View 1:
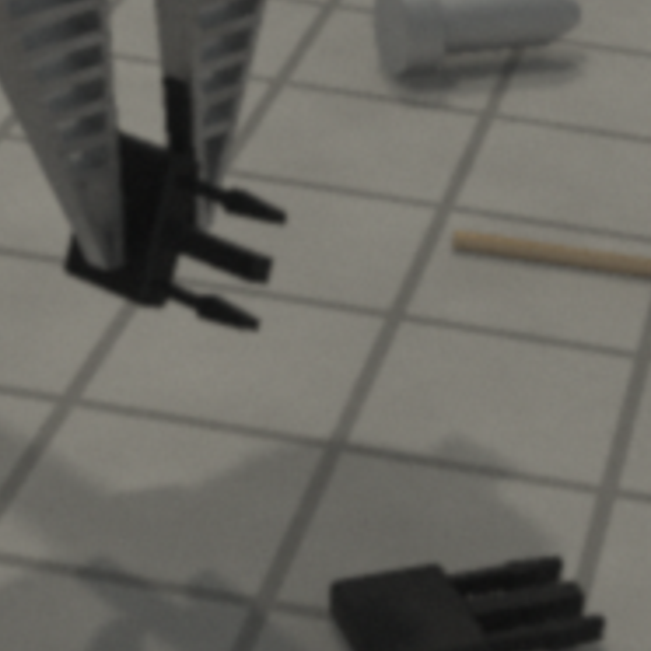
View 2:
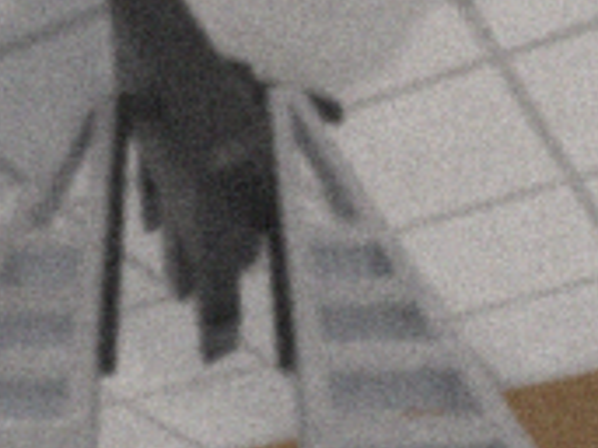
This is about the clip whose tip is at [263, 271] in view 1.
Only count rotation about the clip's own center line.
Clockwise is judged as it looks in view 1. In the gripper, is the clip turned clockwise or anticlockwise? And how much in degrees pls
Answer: clockwise, 24.0°

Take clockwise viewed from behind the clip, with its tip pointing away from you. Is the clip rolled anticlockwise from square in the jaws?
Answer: yes

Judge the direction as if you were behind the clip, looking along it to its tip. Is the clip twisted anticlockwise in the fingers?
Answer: yes

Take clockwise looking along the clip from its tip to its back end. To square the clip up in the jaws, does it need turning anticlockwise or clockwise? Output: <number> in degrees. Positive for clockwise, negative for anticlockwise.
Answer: -24.0

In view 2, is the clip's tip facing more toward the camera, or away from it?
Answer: away
